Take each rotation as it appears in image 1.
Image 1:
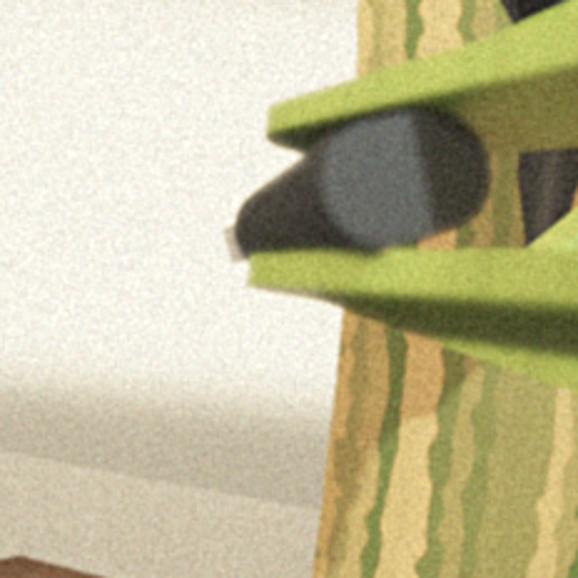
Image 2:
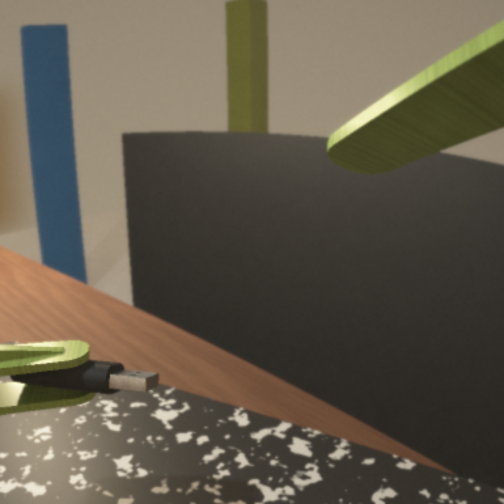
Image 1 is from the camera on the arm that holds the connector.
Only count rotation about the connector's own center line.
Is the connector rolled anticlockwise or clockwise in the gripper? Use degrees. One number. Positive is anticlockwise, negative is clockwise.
23
